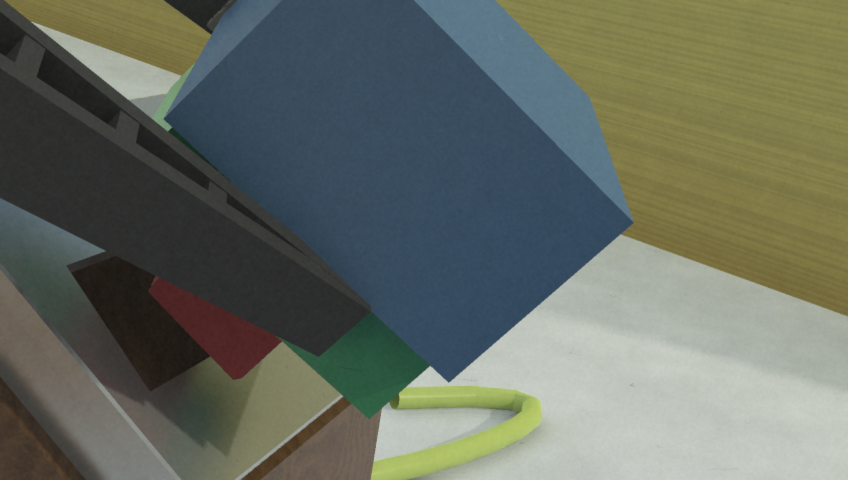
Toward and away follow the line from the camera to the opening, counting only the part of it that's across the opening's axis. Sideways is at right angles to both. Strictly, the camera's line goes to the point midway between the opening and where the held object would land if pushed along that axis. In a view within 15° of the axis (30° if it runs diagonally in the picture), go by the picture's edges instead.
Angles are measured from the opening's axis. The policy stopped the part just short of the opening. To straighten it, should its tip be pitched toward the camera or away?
Its tip should be pitched away from the camera.
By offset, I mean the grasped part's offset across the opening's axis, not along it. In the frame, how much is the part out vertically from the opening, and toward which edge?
3 mm, toward the bottom edge
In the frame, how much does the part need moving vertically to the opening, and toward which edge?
3 mm, toward the top edge
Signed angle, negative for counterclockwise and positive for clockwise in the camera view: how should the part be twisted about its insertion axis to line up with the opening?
19°
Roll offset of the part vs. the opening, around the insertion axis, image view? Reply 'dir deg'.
ccw 19
